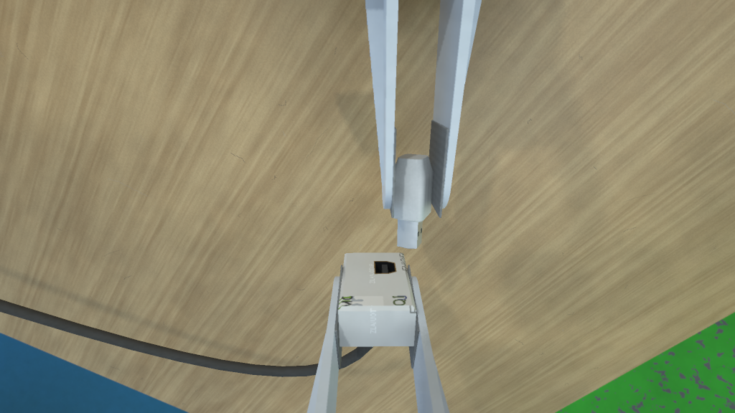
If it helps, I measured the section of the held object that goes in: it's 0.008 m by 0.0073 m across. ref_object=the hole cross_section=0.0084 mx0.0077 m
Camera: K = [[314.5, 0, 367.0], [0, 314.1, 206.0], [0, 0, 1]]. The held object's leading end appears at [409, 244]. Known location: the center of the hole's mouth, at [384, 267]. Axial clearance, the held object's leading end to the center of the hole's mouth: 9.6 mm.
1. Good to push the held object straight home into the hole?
No. Tilt the held object's rear end 2° to the near side, pivoting on its tip. Twist it 28° counterclockwise, as seen from its rear end. Shift the held object 9.2 mm left and 1.9 mm to the near side. Then slide it straight in.
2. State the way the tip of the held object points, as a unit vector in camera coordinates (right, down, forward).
[0.01, 0.94, 0.33]
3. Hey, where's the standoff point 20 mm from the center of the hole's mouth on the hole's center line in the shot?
[385, 220]
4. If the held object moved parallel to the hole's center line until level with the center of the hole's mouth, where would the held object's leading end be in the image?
[408, 266]
